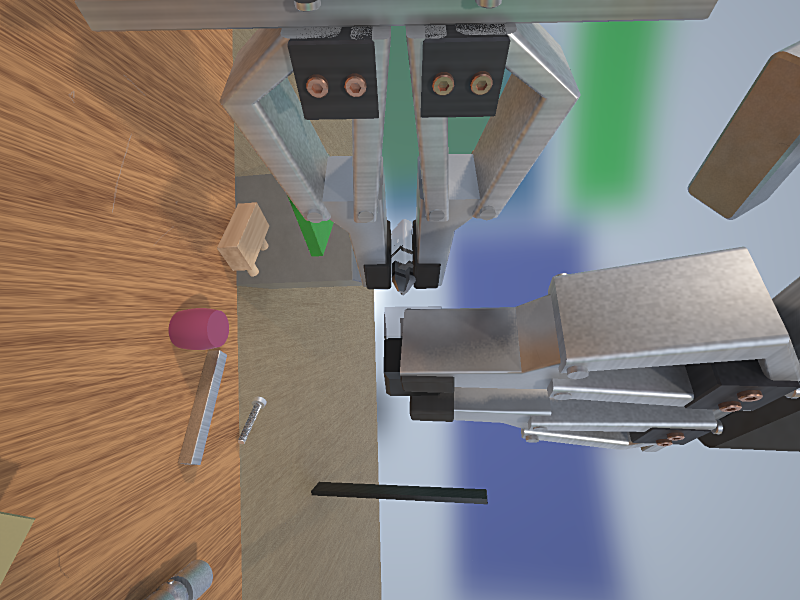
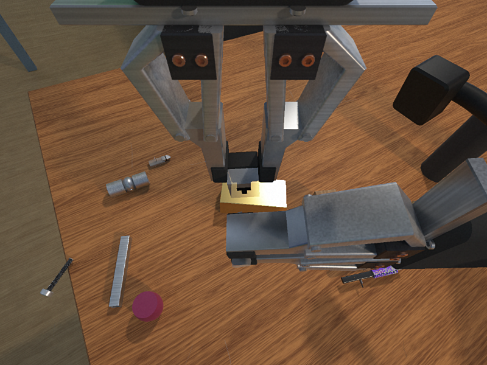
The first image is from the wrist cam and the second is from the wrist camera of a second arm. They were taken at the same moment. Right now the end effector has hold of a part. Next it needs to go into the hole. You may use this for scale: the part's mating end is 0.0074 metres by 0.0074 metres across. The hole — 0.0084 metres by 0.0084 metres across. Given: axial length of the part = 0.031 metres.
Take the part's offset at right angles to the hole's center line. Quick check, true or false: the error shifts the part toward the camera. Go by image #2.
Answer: False
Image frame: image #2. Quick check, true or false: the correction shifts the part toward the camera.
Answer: True
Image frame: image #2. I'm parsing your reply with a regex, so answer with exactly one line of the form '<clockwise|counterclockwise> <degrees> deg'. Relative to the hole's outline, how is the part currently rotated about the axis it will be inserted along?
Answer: counterclockwise 32 deg
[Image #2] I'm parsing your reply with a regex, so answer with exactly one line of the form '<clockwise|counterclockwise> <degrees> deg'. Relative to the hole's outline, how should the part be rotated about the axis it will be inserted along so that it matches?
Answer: clockwise 32 deg
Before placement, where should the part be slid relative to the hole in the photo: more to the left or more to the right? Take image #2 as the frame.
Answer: It should be slid more to the right.
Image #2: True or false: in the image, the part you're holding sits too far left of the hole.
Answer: True
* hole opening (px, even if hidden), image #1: (412, 320)
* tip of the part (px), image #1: (402, 292)
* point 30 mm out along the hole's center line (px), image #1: (410, 251)
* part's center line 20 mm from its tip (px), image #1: (401, 249)
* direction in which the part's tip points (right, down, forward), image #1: [0.01, 0.85, -0.53]
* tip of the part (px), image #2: (241, 212)
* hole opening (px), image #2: (244, 190)
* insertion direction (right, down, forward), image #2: [-0.01, -0.87, 0.48]
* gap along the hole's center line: 13.0 mm
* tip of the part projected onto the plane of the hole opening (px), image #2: (240, 193)
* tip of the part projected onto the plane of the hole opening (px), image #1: (402, 323)
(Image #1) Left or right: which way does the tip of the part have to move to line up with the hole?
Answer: right
